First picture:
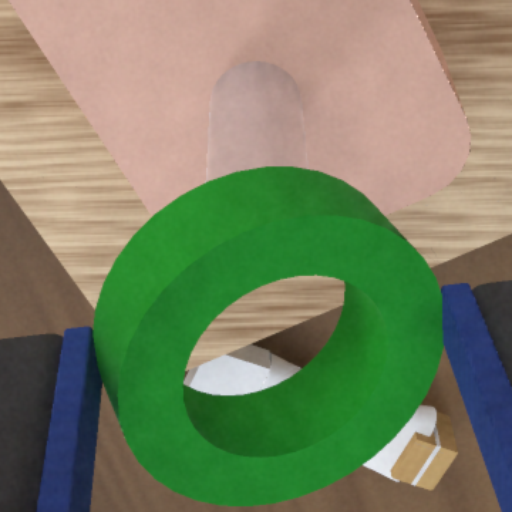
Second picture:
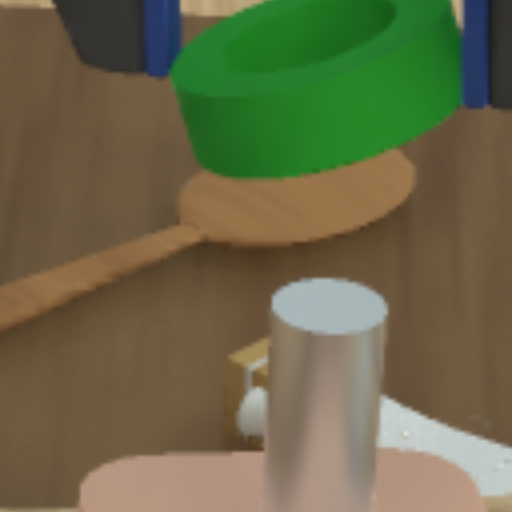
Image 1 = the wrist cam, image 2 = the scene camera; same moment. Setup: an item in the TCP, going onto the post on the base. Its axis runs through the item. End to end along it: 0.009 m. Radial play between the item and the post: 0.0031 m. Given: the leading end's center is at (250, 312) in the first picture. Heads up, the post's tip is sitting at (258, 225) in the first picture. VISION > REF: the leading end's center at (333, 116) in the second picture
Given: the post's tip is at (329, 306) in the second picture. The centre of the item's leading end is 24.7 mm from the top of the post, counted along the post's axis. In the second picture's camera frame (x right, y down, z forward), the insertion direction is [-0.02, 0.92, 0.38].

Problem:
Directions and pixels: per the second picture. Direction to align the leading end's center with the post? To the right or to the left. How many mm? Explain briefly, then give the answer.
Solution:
Leading end at (333, 116), post at (329, 306)
Gap along the axis ≈ 24.7 mm
Pushed straight on, it lands at (321, 332)
Its miss has a component of 6.4 px to the left
Scale that way ≈ 9.58 px/mm
Offset = 6.4 / 9.58 = 0.7 mm
=> right, 0.7 mm
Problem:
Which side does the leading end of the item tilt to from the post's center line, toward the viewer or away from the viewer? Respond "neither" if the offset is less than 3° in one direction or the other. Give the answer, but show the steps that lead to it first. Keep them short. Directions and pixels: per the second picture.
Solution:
If it were straight, the item would be seen about 65° from end-on
It's seen about 70° from end-on
Its tail end leans 70 - 65 = 5° away from the viewer, so its leading end points toward the viewer
=> toward
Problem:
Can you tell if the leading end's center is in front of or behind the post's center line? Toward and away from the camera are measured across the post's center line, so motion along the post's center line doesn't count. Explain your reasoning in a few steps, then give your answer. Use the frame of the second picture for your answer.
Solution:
The second picture: leading end at (333, 116), post at (329, 306)
The first picture: leading end at (250, 312), post at (258, 225)
Let g be the gap along the axis, d the offset away from the second picture's camera, and s the offset to the right in the second picture
s ≈ -0.7 mm
In the second picture it looks 19.0 mm out along the axis: 0.88 g + 0.47 d = 19.0
In the first picture it looks 7.8 mm out along the axis: 0.52 g + 0.83 d + 0.22 s = 7.8
Solving: g = 24.8 mm, d = -5.9 mm
=> in front
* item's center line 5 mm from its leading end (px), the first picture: (270, 342)
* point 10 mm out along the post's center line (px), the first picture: (259, 276)
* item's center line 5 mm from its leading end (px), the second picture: (320, 71)
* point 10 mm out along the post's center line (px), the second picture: (334, 220)
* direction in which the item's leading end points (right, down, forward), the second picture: [0.29, 0.92, 0.27]
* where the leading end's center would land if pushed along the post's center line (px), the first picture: (249, 179)
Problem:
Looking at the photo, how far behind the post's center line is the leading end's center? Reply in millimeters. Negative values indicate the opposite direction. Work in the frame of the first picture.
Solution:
-5.9
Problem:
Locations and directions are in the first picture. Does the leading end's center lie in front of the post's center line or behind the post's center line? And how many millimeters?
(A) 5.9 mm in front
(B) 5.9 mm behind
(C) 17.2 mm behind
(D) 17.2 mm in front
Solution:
A
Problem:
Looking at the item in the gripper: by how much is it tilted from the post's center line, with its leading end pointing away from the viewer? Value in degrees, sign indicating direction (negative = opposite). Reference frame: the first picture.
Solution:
1
